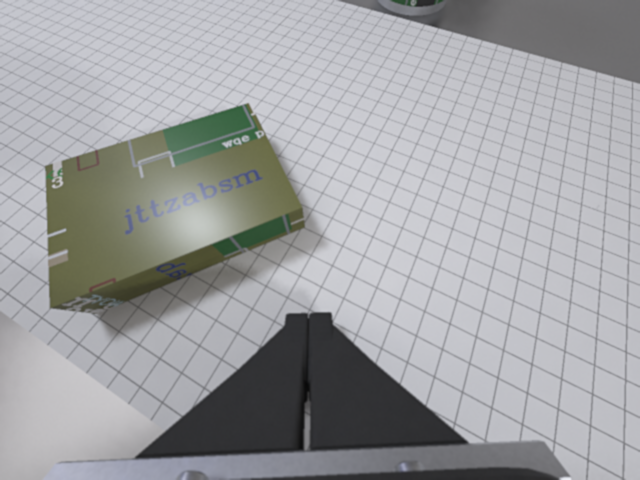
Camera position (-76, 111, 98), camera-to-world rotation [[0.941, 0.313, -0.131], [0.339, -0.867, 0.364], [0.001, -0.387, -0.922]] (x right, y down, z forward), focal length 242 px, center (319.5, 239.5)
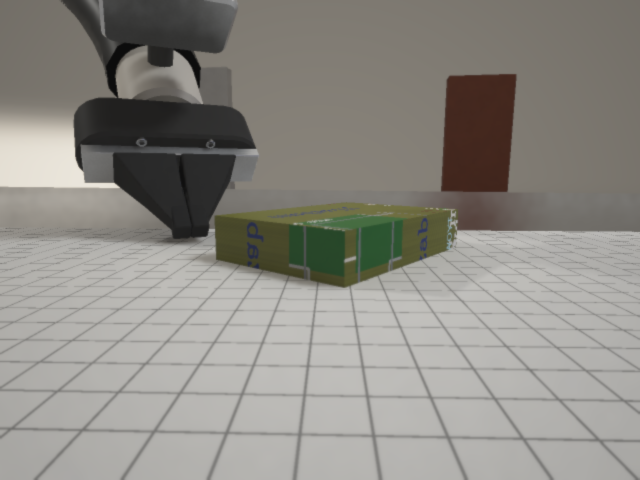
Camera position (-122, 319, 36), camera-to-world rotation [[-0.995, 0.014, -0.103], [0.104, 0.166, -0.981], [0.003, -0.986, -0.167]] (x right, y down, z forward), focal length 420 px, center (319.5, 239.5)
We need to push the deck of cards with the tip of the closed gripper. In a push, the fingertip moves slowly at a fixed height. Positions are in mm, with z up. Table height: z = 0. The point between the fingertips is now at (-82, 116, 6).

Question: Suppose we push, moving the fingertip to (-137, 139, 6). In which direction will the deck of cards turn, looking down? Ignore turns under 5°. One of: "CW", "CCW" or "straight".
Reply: straight
